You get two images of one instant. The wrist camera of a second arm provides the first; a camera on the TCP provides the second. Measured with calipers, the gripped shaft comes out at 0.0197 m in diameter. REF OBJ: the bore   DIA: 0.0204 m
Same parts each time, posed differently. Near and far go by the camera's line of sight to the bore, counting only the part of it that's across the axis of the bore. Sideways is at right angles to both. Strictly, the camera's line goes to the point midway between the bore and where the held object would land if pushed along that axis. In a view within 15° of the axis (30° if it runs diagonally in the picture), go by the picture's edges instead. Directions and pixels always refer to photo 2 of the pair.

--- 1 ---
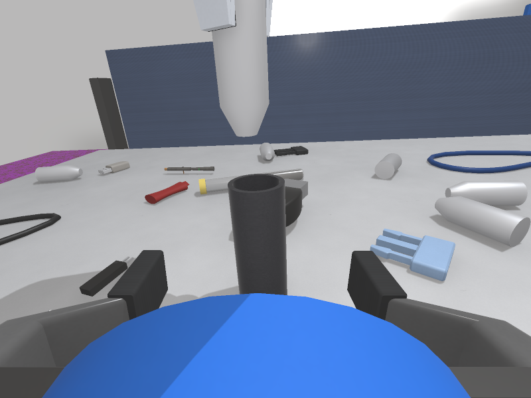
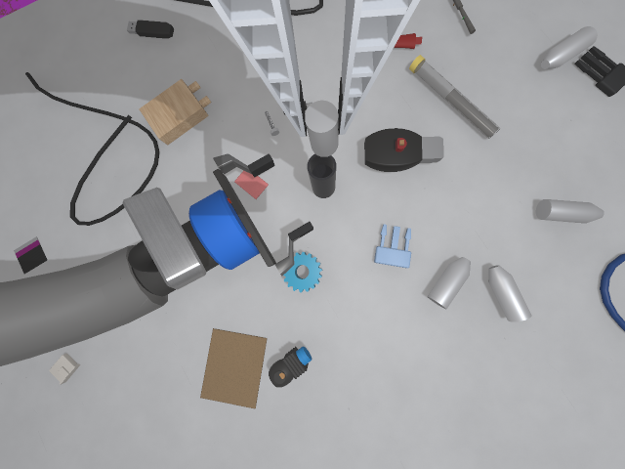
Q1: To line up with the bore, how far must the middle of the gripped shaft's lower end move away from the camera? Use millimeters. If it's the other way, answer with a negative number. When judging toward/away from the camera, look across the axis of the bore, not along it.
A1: -5.1

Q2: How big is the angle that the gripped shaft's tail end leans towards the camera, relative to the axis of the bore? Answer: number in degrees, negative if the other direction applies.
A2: 1

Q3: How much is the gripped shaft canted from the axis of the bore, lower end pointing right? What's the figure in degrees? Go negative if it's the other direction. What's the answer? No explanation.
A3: 2

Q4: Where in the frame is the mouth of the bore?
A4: (321, 166)

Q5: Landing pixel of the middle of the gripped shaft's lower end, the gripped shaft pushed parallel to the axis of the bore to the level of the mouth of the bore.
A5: (325, 159)

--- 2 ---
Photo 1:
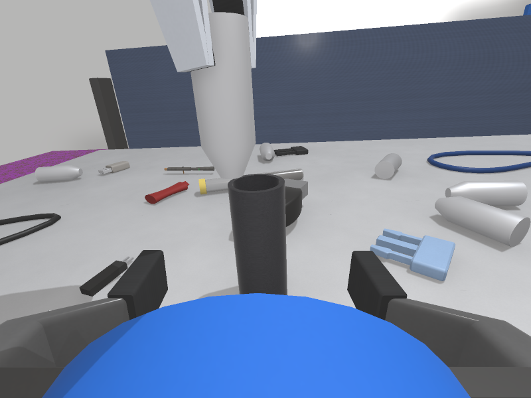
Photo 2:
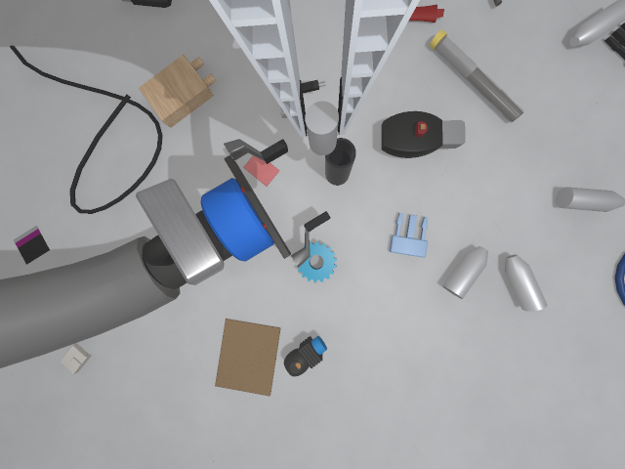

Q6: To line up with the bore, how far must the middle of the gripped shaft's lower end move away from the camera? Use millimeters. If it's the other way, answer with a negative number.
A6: -1.2

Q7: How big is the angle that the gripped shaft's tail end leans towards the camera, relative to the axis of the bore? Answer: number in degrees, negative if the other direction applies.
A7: 0

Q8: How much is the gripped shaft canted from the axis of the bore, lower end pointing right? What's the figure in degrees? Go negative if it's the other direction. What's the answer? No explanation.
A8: 0

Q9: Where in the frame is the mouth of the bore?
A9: (340, 153)

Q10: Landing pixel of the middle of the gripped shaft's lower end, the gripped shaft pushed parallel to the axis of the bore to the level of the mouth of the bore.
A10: (323, 150)

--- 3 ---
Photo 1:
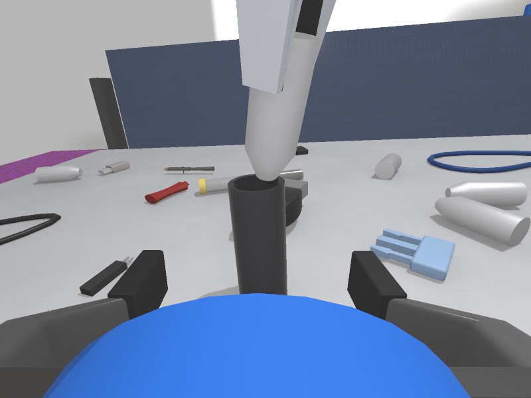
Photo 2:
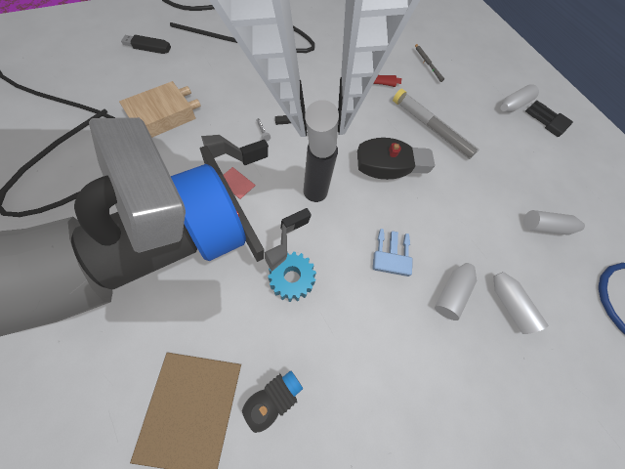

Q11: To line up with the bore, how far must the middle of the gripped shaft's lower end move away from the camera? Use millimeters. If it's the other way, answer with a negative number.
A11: 5.3

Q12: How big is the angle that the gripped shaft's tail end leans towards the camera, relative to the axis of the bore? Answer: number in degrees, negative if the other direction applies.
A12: 17

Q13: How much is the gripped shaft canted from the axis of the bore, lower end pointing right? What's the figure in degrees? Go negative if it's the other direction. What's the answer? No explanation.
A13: 5

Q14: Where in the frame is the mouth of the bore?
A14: (322, 149)

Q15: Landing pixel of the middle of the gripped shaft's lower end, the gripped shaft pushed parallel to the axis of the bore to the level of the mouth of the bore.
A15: (322, 155)

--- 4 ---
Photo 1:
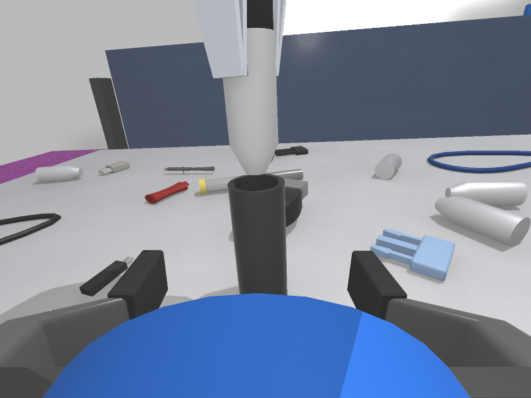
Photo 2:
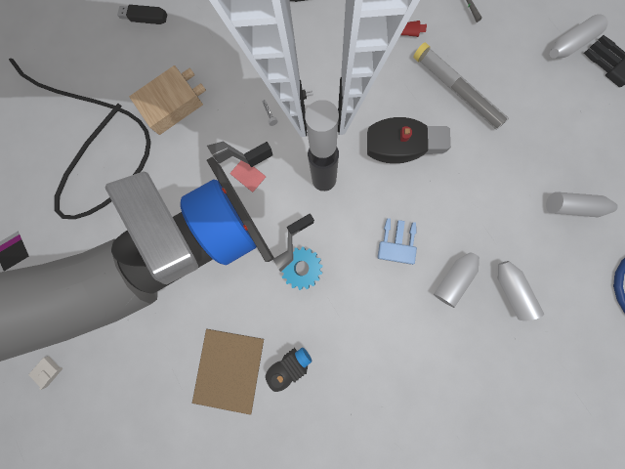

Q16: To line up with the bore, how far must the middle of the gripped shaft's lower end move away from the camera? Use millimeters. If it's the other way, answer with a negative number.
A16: 0.2

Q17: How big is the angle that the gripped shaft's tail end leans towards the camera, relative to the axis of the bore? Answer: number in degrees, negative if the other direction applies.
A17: 0

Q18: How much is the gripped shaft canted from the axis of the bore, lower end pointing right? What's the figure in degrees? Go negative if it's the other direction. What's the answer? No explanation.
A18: 0

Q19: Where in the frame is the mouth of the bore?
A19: (323, 154)

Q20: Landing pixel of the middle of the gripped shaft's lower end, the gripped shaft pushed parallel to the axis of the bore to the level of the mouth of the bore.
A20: (323, 154)

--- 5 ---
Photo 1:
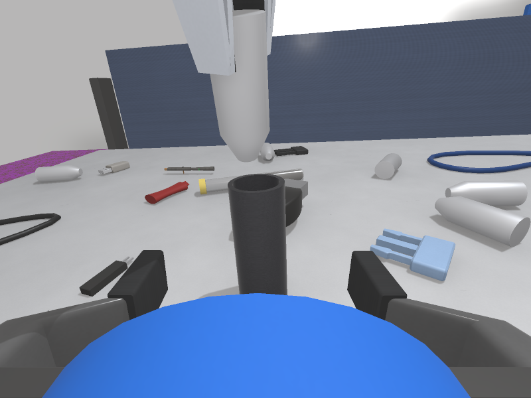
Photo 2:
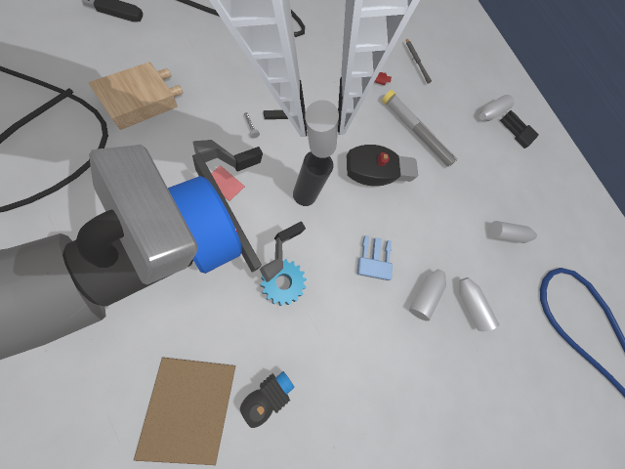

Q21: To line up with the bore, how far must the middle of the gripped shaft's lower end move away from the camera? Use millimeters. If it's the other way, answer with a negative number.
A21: -4.4

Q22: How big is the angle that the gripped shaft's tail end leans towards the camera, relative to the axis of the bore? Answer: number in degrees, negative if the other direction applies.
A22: 14

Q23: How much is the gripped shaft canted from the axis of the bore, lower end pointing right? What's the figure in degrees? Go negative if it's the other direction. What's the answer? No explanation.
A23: 10

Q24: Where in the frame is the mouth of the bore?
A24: (318, 163)

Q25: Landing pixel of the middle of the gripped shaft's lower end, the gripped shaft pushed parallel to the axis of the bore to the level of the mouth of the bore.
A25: (319, 159)
